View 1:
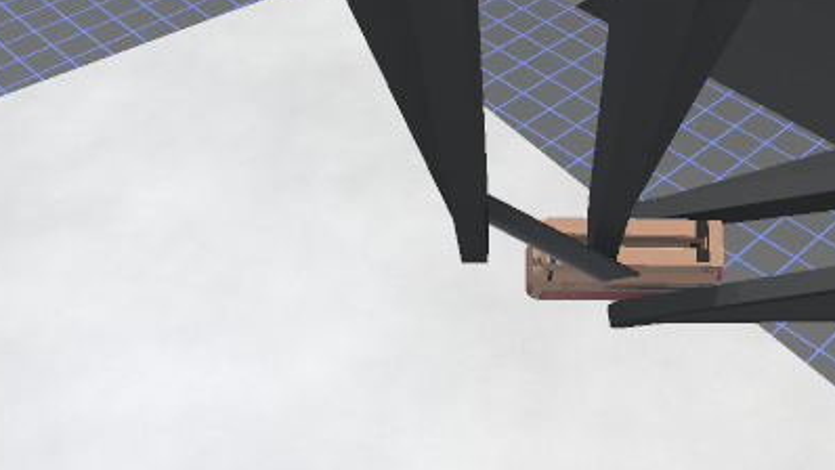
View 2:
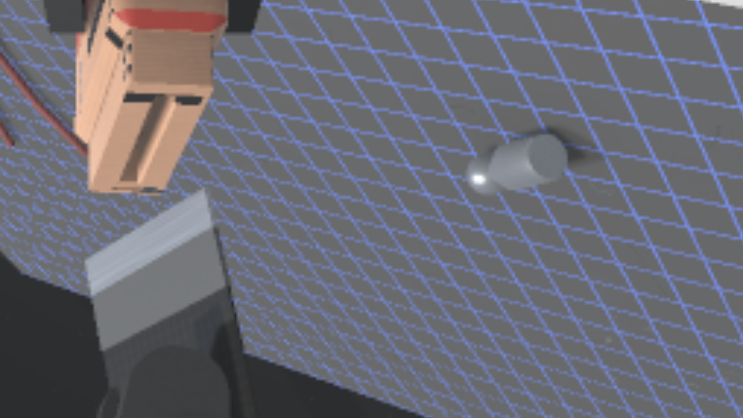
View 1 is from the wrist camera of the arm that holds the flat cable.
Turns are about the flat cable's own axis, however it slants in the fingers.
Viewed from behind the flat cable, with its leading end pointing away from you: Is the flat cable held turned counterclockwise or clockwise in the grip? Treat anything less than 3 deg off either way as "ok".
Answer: Clockwise
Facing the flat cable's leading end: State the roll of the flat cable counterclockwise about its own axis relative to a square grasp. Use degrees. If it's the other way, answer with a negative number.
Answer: 27
